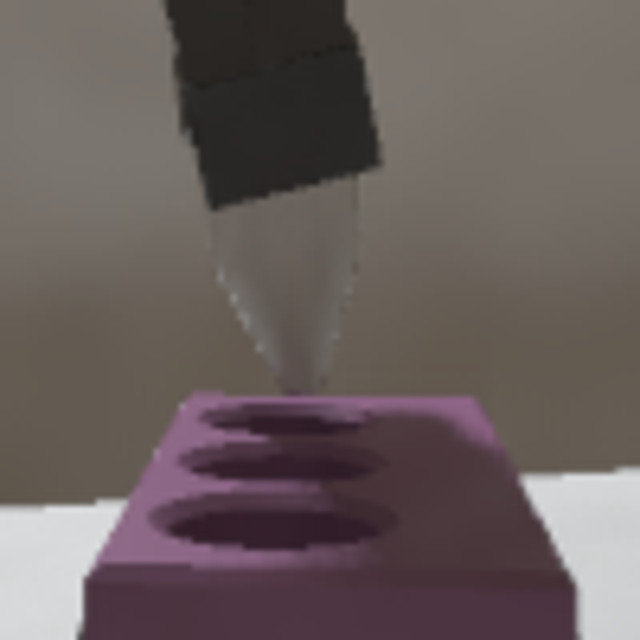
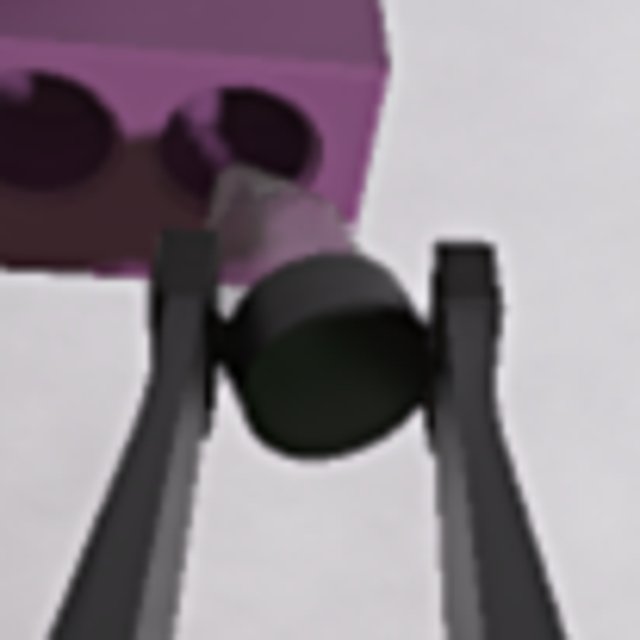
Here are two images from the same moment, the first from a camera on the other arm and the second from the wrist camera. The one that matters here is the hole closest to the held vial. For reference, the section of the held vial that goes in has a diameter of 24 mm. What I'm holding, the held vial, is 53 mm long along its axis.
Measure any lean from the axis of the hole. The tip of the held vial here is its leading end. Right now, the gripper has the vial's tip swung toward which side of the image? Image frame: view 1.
Right
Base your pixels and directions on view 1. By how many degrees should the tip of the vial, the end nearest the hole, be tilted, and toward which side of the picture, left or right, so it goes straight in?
7° to the left
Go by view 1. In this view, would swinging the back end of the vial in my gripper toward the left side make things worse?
Yes
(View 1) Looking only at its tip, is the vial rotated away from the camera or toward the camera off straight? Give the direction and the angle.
Toward the camera, 15°
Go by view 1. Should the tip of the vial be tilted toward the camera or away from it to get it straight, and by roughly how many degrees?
Away from the camera, 15°
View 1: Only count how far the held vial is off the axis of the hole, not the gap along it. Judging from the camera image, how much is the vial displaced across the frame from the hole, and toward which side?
2.1 mm toward the right
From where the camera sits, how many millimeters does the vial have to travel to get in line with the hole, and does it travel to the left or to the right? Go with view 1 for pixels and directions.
2.1 mm, to the left
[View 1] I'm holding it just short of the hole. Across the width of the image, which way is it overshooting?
To the right.
